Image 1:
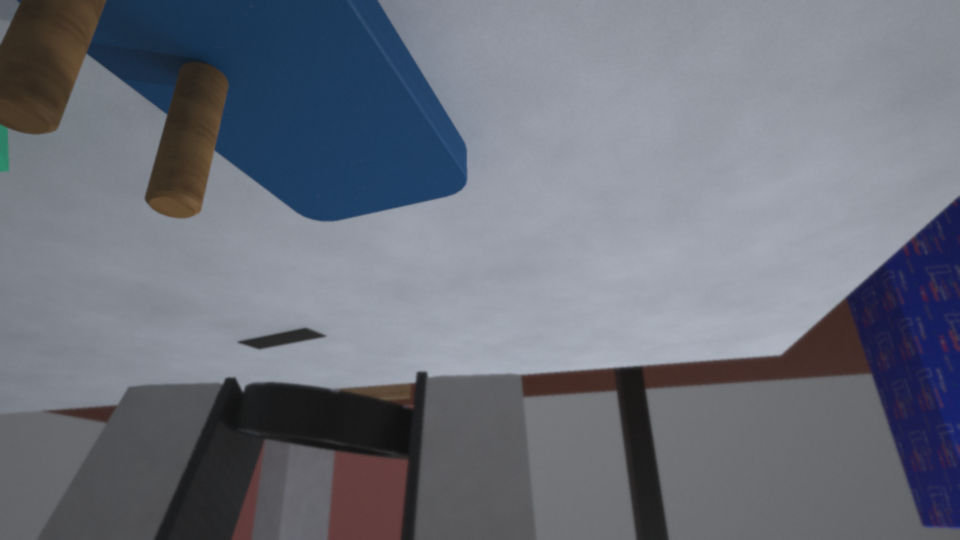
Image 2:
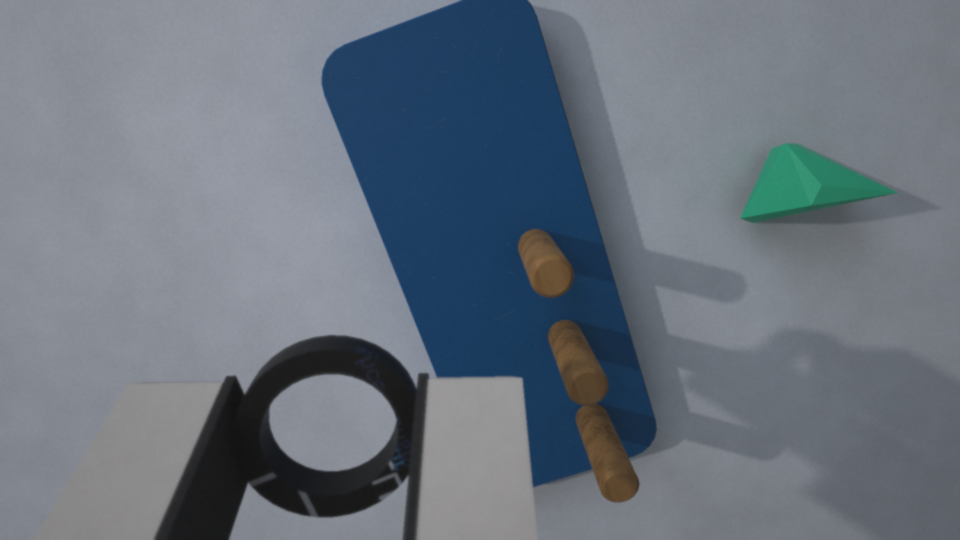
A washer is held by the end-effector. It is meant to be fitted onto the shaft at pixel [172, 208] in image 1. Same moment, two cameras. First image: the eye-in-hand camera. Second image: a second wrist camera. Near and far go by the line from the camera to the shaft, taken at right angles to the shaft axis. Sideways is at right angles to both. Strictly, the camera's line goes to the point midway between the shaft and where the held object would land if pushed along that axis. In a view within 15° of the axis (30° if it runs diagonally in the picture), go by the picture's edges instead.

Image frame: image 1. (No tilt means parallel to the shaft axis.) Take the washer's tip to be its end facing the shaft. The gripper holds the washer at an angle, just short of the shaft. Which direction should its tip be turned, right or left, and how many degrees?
Left, 8 degrees

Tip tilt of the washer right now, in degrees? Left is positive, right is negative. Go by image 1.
-8°

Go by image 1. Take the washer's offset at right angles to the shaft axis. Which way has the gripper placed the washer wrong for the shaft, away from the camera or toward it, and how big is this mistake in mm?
Toward the camera, 27 mm.

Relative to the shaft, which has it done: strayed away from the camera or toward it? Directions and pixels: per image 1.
toward

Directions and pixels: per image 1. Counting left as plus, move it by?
32 mm

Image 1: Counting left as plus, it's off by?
-32 mm

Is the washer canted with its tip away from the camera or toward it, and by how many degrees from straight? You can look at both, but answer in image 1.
Tip toward the camera, 5°

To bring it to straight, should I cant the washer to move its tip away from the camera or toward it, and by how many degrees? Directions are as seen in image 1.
Tip away from the camera, 5°

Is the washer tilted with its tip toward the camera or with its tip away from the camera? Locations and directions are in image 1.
It's tilted 5° with its tip toward the camera.
